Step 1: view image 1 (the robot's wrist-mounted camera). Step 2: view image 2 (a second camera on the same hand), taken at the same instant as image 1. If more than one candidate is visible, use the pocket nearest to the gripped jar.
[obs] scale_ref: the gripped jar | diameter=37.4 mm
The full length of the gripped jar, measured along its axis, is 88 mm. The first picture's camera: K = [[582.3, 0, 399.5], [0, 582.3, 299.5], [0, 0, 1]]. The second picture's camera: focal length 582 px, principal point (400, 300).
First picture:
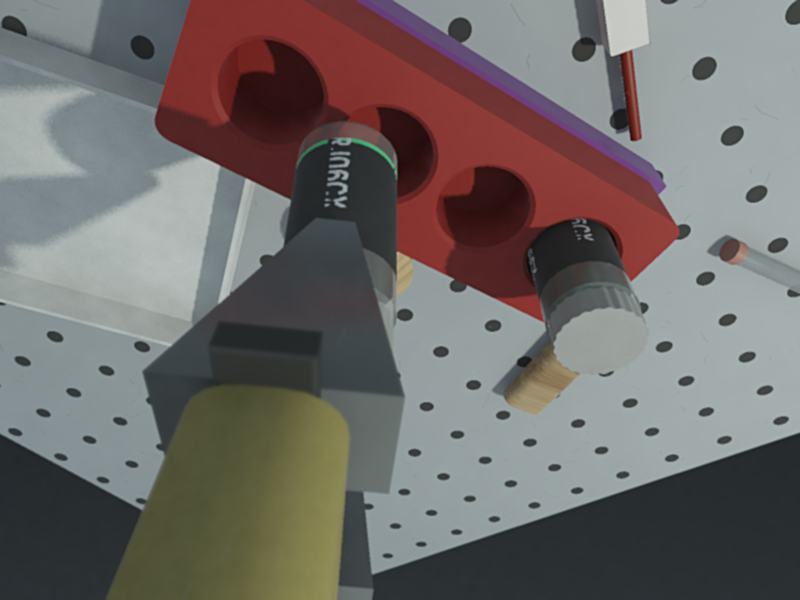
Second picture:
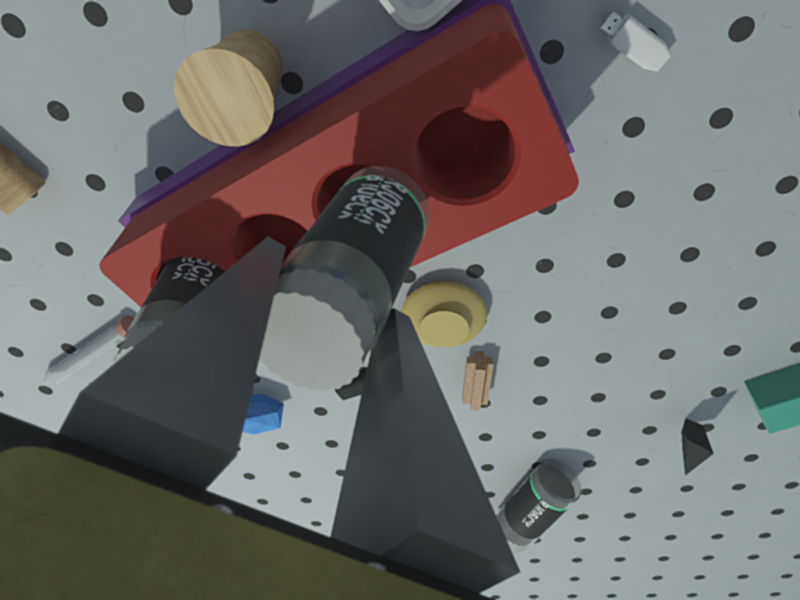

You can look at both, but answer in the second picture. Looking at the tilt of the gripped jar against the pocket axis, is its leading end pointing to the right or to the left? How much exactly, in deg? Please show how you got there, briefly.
Leading end at (385, 208)
50 mm back along its center line: (346, 273)
If it were straight, that would be at (376, 285)
The difference has a component of 31.2 px to the left
At about 2.97 px/mm, that's 31.2 / 2.97 = 10.5 mm
Its rear end leans asin(10.5 / 50) = 12° that way, so its leading end points to the right
So: 12° right

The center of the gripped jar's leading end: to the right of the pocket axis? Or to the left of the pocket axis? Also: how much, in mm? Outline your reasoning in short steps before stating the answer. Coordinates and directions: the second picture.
Leading end at (385, 208), pocket at (362, 209)
Gap along the axis ≈ 12.7 mm
Pushed straight in, it lands at (387, 192)
Its miss has a component of 21.8 px to the right
Scale that way ≈ 2.35 px/mm
Offset = 21.8 / 2.35 = 9.3 mm
So: 9.3 mm right

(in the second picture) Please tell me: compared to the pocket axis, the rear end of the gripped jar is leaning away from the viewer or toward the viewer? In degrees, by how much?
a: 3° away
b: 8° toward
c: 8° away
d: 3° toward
d

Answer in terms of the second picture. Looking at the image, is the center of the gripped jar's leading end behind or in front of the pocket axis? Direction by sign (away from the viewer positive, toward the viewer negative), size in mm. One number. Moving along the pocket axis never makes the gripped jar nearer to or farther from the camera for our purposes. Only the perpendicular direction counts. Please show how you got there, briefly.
The second picture: leading end at (385, 208), pocket at (362, 209)
The first picture: leading end at (348, 160), pocket at (383, 157)
Let g be the gap along the axis, d the offset away from the second picture's camera, and s the offset to the right in the second picture
s ≈ 9.3 mm
In the second picture it looks -2.2 mm out along the axis: 0.53 g + 0.85 d - 0.03 s = -2.2
In the first picture it looks 2.4 mm out along the axis: 0.44 g - 0.41 d - 0.8 s = 2.4
Solving: g = 12.8 mm, d = -10.2 mm
So: -10.2
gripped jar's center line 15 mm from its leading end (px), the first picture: (345, 186)
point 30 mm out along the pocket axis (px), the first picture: (379, 195)
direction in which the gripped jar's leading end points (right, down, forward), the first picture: [0.00, -0.79, 0.61]
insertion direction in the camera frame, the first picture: [0.03, -0.64, 0.77]
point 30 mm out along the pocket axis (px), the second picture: (355, 249)
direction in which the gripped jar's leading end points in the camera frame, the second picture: [0.24, -0.56, 0.79]
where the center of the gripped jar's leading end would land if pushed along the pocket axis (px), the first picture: (351, 145)
